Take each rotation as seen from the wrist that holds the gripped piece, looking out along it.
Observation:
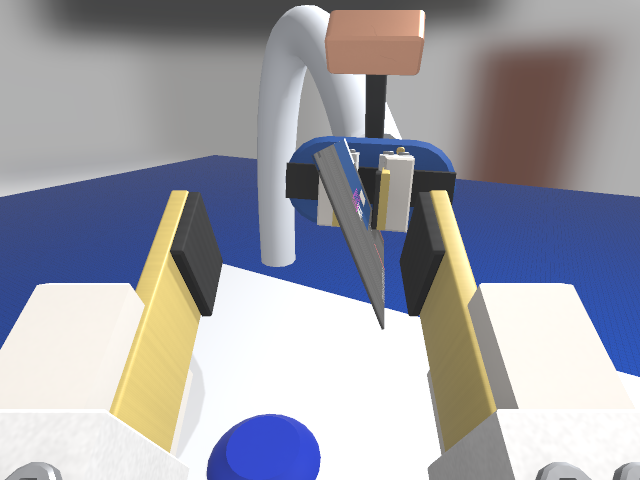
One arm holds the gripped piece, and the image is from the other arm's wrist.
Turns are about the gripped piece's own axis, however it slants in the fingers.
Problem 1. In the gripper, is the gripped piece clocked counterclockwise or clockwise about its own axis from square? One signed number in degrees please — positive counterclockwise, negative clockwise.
-25
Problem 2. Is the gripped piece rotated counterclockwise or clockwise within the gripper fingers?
Clockwise
